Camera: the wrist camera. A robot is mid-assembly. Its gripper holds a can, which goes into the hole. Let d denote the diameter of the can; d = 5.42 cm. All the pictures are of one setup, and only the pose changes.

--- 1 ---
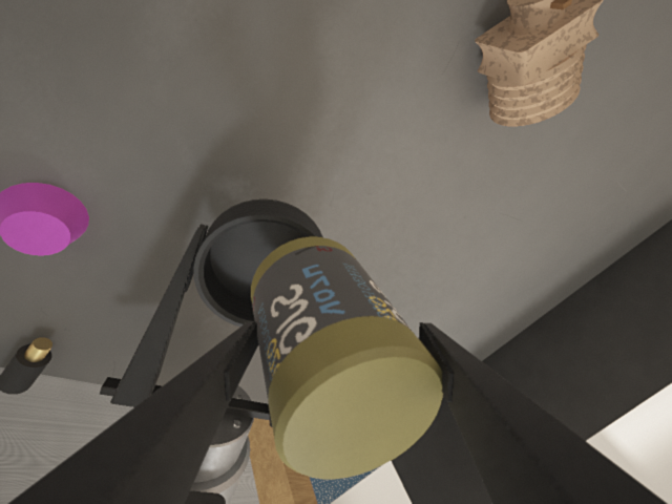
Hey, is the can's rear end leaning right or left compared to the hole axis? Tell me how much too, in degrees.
Right, 9 deg
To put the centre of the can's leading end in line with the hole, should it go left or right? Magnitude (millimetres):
Left, 20.9 mm
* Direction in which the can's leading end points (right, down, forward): [-0.30, -0.43, 0.85]
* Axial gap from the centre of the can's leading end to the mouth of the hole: 11.4 mm

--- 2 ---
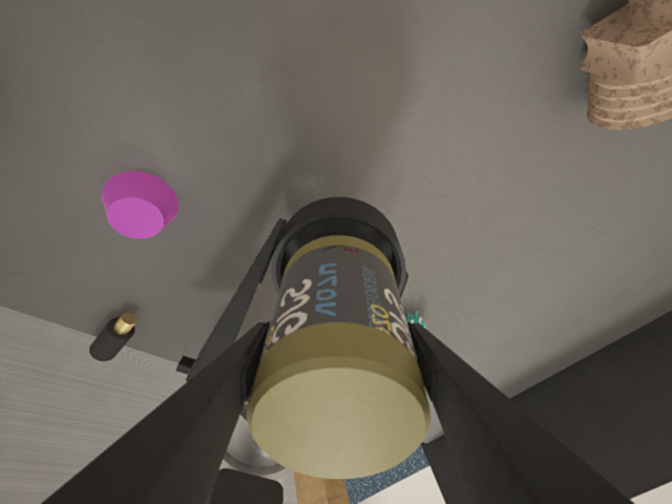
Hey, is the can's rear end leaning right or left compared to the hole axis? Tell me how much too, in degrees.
0 deg
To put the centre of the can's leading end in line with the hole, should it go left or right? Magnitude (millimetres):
0.0 mm
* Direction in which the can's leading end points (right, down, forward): [0.01, -0.47, 0.89]
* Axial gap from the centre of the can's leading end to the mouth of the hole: 7.1 mm
